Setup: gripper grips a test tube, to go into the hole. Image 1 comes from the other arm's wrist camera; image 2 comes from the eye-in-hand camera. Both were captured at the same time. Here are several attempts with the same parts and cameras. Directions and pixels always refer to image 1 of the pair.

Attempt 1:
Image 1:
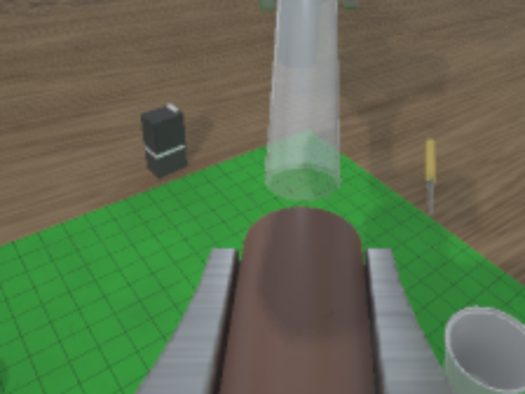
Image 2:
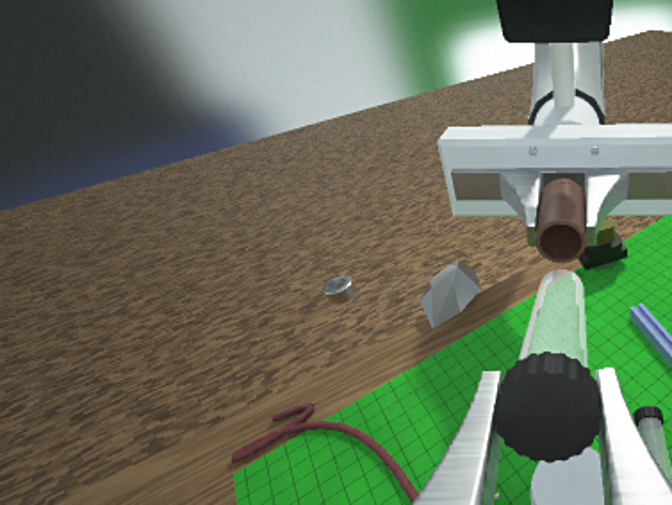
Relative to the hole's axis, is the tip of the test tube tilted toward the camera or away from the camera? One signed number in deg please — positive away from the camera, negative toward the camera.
20

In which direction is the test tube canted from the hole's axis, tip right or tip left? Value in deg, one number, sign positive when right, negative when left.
1

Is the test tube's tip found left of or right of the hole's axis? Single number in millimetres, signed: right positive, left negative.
-0.6
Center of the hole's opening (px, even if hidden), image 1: (302, 248)
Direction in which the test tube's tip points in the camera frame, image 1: [0.00, 0.83, -0.55]

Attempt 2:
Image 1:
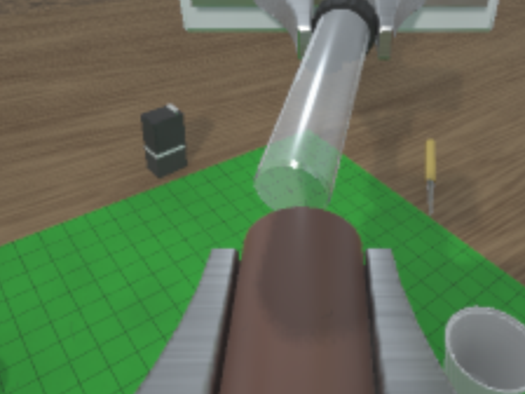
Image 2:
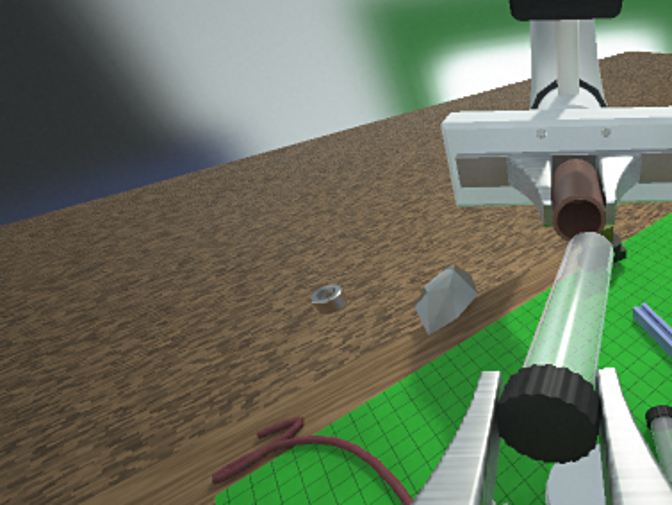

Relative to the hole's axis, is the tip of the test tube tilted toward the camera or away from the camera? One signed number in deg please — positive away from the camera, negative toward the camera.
5

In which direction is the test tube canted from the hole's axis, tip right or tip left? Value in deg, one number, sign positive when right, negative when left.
-11

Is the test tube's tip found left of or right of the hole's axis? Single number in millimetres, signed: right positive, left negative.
-3.0
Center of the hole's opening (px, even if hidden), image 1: (302, 248)
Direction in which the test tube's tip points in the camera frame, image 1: [-0.19, 0.63, -0.75]

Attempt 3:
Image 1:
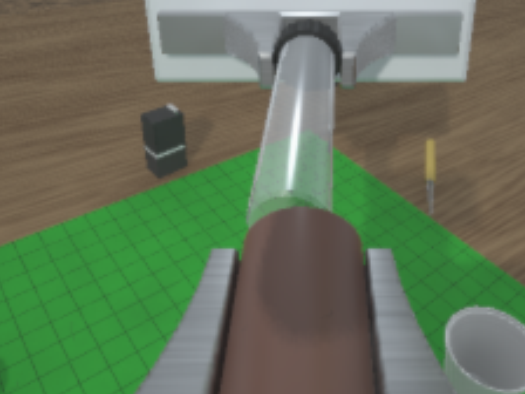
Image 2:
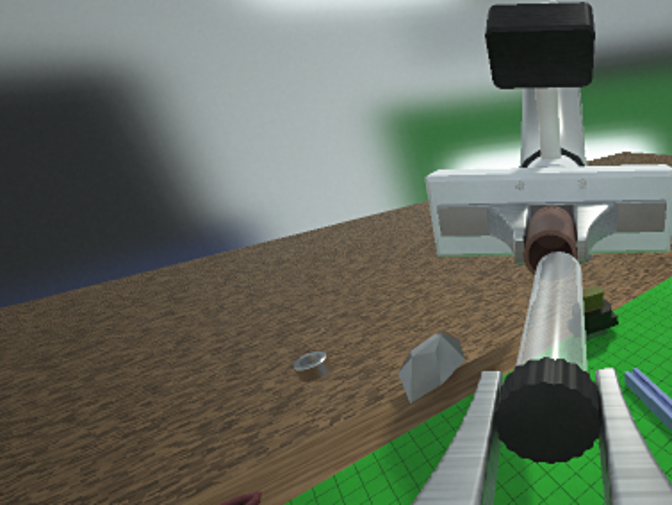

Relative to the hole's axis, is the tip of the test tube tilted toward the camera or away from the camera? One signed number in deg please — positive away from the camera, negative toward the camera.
0

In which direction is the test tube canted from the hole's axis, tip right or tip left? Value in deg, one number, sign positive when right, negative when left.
-2

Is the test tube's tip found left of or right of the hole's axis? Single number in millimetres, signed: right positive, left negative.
-3.2
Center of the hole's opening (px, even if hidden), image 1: (302, 248)
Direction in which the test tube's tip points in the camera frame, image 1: [-0.03, 0.58, -0.81]
